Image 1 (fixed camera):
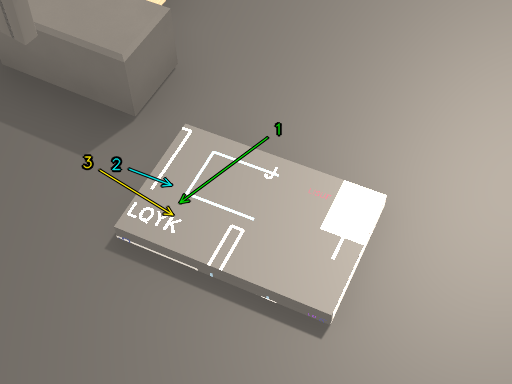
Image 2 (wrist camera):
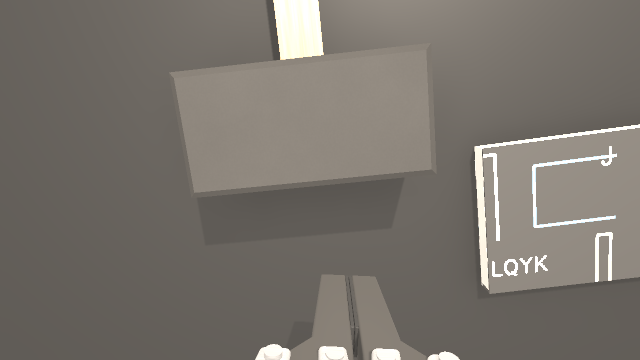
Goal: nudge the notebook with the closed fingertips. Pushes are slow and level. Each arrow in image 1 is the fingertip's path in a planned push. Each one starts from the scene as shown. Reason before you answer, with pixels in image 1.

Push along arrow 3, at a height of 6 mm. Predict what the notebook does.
Center of mass: (252, 216)
Path: (99, 170) to (172, 214)
Looking along the push, its line passes 27 mm right of the center of mass.
Pushing on the right turns it counterclockwise.
Answer: It slides, and turns counterclockwise by about 10° (seen from above).

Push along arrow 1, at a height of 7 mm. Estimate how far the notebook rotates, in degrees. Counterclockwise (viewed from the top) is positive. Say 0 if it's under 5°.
Center of mass: (252, 216)
Path: (267, 137) to (180, 202)
Looking along the push, its line passes 38 mm right of the center of mass.
Pushing on the right turns it counterclockwise.
Answer: 36
